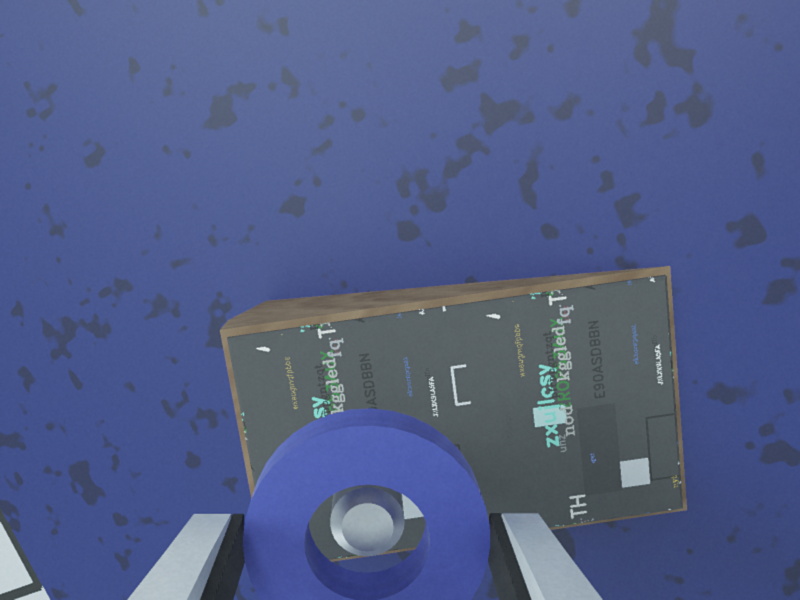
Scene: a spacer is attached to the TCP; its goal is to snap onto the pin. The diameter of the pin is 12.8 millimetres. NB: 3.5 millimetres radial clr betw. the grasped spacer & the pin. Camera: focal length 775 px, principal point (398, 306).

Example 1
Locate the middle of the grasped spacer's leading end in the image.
(367, 518)
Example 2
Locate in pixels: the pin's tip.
(367, 527)
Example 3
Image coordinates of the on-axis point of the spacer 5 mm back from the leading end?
(367, 532)
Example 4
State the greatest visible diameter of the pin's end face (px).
52
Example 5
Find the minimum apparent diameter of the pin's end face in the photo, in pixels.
48
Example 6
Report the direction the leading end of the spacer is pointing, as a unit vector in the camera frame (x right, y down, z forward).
[-0.04, -0.19, 0.98]
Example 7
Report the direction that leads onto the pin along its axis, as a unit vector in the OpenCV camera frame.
[-0.04, -0.19, 0.98]
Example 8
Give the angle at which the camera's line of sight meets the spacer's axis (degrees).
26.3
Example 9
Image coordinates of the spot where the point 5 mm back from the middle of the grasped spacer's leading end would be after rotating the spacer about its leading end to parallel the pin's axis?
(367, 532)
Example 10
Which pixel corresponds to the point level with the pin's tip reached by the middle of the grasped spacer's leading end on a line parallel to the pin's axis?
(367, 514)
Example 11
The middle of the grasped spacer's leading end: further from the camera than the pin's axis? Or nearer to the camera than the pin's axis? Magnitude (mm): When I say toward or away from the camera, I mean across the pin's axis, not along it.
2.3 mm nearer
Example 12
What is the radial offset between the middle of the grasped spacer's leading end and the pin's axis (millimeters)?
2.3
